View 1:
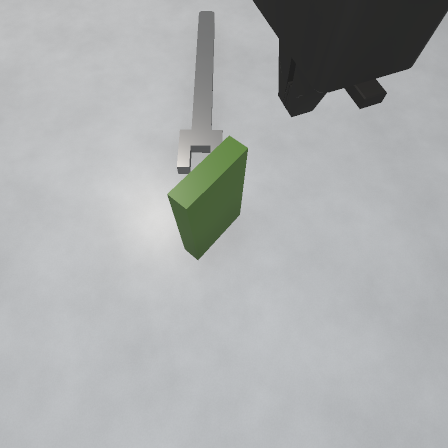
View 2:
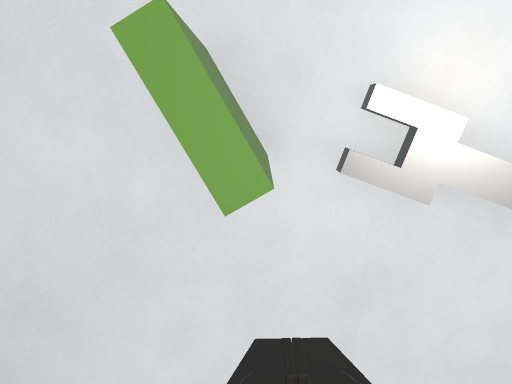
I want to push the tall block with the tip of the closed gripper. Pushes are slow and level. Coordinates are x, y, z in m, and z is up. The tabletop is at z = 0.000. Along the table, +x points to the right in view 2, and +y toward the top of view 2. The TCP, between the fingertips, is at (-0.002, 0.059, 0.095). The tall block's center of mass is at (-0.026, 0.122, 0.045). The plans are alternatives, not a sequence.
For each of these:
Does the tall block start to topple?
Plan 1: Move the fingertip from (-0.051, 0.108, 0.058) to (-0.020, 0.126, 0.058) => Yes.
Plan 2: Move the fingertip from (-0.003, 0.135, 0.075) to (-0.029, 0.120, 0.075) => Yes.
